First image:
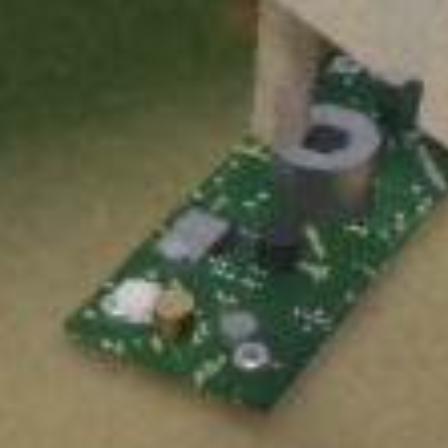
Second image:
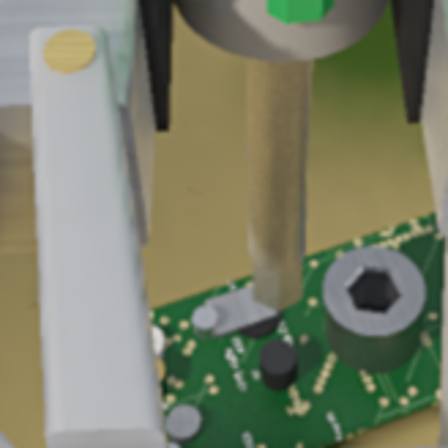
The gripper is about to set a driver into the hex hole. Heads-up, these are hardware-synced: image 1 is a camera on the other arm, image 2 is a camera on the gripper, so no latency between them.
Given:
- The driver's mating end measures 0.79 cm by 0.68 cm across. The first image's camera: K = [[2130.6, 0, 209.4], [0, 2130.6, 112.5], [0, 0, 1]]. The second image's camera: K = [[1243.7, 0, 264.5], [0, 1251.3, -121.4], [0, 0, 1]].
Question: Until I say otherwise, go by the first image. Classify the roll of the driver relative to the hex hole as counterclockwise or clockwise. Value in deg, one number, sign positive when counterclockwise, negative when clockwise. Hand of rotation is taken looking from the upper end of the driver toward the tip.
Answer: -18
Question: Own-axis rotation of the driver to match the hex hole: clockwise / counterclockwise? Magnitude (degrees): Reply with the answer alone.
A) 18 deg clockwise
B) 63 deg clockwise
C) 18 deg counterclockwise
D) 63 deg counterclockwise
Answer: C
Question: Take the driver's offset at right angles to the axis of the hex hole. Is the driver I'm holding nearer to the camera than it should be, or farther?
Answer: It's nearer than it should be.
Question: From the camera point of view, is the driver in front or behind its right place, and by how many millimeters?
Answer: In front, 14.7 mm
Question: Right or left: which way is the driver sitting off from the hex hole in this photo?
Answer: left
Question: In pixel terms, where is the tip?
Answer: [280, 133]
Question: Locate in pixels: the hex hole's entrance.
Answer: [324, 136]
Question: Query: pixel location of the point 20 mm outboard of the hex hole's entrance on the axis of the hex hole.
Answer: [330, 15]
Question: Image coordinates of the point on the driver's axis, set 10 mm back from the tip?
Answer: [285, 70]
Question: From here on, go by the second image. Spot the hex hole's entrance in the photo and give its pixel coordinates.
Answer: [373, 289]
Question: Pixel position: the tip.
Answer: [276, 289]
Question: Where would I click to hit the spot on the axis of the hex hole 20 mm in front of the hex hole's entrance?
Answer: [375, 207]
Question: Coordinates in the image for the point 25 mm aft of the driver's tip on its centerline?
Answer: [278, 179]
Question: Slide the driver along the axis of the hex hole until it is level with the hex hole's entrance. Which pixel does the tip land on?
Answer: [279, 330]
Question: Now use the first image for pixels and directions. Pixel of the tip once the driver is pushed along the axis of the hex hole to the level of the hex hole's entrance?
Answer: [277, 197]
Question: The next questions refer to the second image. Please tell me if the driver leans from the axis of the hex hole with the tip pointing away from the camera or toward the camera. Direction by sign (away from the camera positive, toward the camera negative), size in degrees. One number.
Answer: 0
